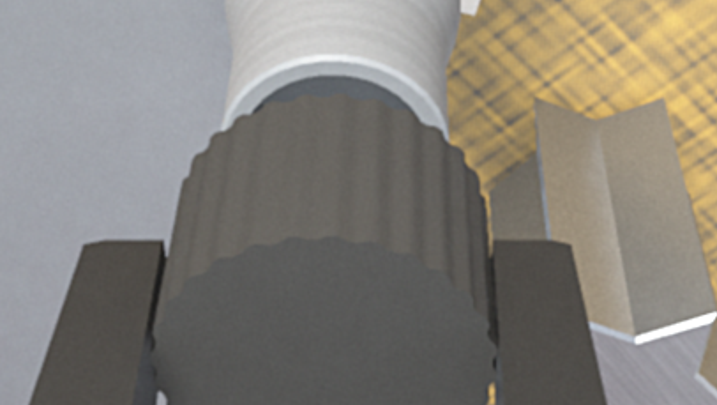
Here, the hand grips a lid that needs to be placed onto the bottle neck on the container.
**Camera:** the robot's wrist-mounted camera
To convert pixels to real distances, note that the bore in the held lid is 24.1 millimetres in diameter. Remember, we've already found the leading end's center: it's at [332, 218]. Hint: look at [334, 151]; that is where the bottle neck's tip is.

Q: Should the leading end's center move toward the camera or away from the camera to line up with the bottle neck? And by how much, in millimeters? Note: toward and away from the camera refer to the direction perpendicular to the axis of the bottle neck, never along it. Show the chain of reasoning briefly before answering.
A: Leading end at [332, 218], bottle neck at [334, 151]
Gap along the axis ≈ 10.4 mm
Pushed straight on, it lands at [336, 149]
Its miss has a component of 1.9 px toward the camera
Scale that way ≈ 7.89 px/mm
Offset = 1.9 / 7.89 = 0.2 mm
Final answer: away, 0.2 mm
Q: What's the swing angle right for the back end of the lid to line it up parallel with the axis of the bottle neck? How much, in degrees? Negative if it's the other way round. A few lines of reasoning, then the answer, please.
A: Leading end at [332, 218]
10 mm back along its center line: [328, 293]
If it were straight, that would be at [328, 293]
The difference has a component of 0.0 px left
At about 11.3 px/mm, that's 0.0 / 11.3 = 0.0 mm
Its back end leans asin(0.0 / 10) = 0° that way
Final answer: 0
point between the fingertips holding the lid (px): [329, 263]
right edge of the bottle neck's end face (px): [444, 157]
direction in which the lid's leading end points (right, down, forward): [0.00, -0.55, 0.84]
